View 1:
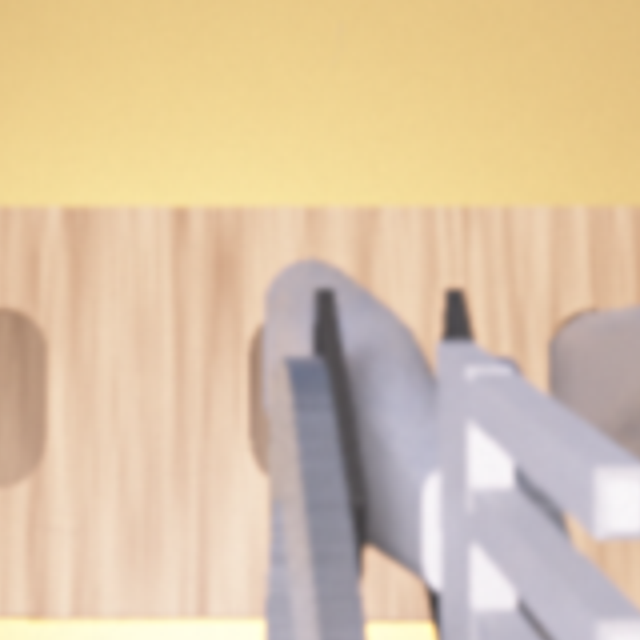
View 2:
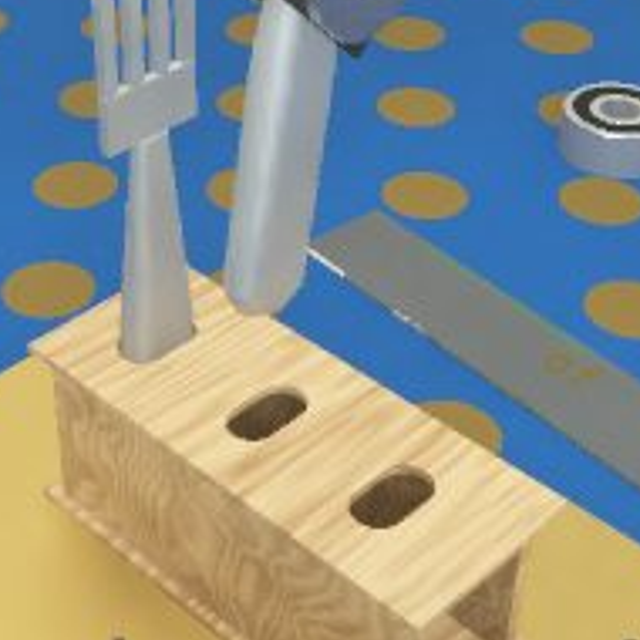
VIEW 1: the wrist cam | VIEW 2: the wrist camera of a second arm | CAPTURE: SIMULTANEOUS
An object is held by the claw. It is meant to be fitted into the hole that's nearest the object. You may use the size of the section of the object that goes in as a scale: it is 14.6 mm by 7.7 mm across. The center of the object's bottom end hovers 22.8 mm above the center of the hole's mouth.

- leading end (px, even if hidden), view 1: (306, 346)
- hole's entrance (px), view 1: (297, 398)
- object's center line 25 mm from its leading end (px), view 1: (342, 389)
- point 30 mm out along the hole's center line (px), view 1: (307, 362)
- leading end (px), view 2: (259, 307)
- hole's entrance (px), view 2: (266, 412)
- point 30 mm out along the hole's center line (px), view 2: (270, 264)
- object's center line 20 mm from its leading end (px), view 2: (276, 186)
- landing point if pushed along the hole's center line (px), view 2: (257, 417)
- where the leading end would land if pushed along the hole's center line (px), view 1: (299, 375)

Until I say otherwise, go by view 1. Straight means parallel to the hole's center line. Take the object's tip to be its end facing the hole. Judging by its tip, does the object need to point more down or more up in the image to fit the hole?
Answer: down

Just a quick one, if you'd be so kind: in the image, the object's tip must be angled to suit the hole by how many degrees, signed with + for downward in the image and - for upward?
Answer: +13°

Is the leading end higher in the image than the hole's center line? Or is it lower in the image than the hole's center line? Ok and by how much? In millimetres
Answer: 2.0 mm higher

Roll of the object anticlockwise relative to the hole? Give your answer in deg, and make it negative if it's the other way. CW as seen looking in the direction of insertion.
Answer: 0
